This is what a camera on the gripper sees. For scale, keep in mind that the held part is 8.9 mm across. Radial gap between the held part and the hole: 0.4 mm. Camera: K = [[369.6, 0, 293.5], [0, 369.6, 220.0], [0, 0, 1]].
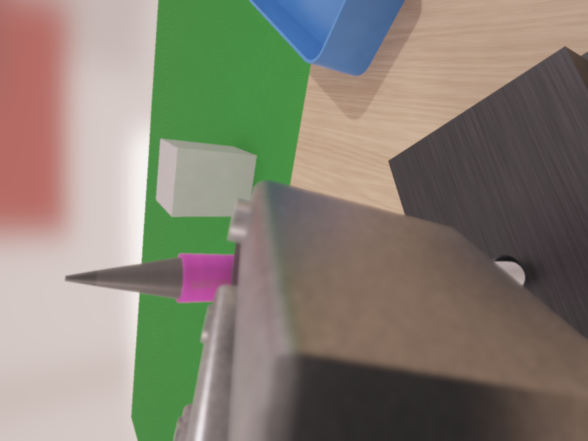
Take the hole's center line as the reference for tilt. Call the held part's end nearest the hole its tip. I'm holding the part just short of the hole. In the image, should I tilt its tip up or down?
Up
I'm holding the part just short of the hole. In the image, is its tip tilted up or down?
Down
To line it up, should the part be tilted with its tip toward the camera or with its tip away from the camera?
Tilt it 5° with its tip away from the camera.
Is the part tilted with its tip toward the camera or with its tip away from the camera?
It's tilted 5° with its tip toward the camera.
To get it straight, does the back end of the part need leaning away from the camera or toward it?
Toward the camera
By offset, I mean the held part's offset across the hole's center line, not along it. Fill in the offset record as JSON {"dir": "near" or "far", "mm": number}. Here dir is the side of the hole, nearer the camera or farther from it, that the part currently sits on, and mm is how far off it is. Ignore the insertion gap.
{"dir": "near", "mm": 3.5}
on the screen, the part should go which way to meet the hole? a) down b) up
b
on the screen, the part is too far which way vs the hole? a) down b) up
a
